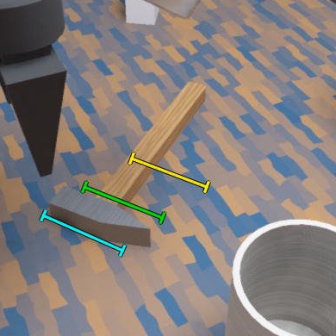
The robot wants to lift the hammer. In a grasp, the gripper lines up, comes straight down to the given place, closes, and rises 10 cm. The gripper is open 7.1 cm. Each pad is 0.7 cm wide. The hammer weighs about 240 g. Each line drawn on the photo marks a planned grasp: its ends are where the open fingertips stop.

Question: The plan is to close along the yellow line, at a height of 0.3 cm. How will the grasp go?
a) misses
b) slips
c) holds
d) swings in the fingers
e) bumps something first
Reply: d
